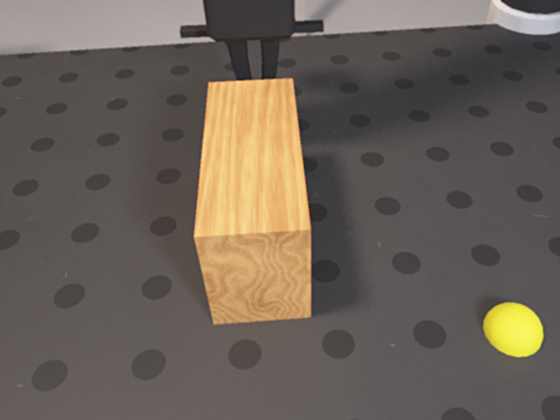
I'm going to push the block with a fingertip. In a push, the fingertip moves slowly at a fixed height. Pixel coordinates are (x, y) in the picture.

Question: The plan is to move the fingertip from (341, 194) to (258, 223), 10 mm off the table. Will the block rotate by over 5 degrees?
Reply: No.
